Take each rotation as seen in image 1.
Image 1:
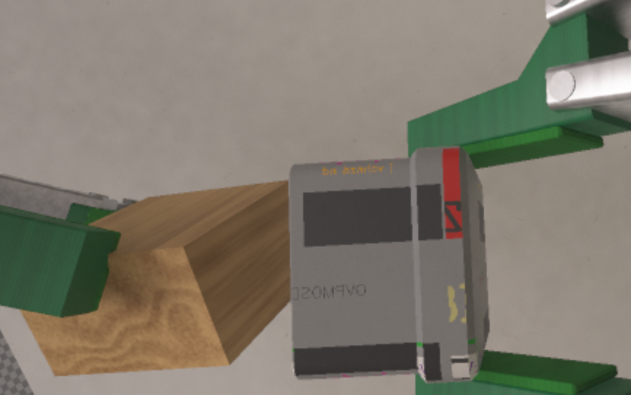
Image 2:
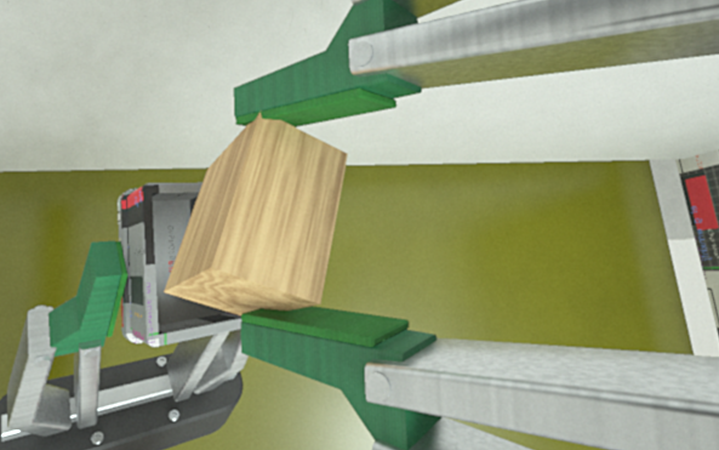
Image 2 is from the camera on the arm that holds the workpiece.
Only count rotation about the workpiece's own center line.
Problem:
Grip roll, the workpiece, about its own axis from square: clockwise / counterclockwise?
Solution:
Counterclockwise
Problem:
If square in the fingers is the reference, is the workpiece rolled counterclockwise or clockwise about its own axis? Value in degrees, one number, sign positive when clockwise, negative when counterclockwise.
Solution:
-24
